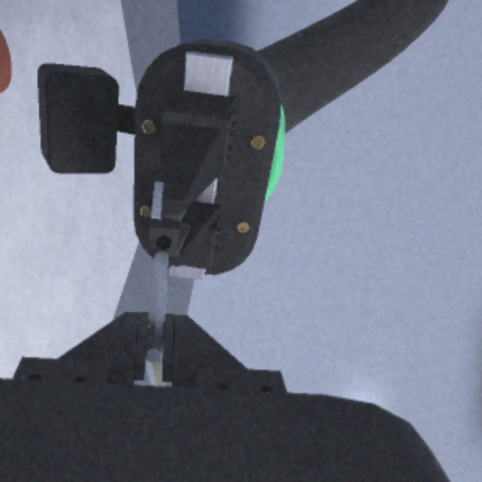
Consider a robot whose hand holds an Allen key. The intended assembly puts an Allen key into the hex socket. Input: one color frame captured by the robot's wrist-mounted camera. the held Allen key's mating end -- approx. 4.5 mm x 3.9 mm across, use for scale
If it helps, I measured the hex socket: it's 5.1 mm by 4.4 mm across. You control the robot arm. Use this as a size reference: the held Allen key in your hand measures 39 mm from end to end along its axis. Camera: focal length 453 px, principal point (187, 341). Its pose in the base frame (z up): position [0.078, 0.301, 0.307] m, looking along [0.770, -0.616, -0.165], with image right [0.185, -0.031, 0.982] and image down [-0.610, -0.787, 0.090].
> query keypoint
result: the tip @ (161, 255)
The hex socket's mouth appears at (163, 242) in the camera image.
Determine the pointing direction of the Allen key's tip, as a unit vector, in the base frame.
[0.94, 0.31, -0.14]
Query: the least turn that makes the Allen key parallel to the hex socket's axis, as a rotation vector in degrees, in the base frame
[-4, 3, -18]
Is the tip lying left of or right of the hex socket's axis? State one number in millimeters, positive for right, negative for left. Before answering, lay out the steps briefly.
Tip at (161, 255), hex socket at (163, 242)
Gap along the axis ≈ 0.7 mm
Pushed straight in, it lands at (162, 254)
Its miss has a component of 1.2 px left
Scale that way ≈ 3.32 px/mm
Offset = 1.2 / 3.32 = 0.4 mm
=> -0.4
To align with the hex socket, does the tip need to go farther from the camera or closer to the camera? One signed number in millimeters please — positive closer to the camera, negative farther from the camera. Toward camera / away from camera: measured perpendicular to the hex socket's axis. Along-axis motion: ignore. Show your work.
Tip at (161, 255), hex socket at (163, 242)
Gap along the axis ≈ 0.7 mm
Pushed straight in, it lands at (162, 254)
Its miss has a component of 12.2 px farther from the camera
Scale that way ≈ 3.03 px/mm
Offset = 12.2 / 3.03 = 4.0 mm
=> 4.0
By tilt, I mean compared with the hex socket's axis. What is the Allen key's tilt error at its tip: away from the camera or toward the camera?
The tip is off by 18° toward the camera.
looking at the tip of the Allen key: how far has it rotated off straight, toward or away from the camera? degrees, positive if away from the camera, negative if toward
-18°
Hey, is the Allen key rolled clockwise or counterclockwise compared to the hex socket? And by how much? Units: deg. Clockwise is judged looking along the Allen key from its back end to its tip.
counterclockwise, 7°
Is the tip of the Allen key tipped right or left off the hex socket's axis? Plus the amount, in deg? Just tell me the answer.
right, 1°
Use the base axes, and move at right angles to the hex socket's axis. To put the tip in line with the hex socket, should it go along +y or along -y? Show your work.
Move right ≈ 0.4 mm, along [0.20, -0.11, 0.97]
Move farther from the camera ≈ -4.0 mm, along [-0.02, -0.99, -0.11]
y: 0.4 × -0.11 + -4.0 × -0.99 = 3.9 mm
=> +y
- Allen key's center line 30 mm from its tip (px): (155, 337)
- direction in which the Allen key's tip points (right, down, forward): [0.02, -0.83, 0.56]
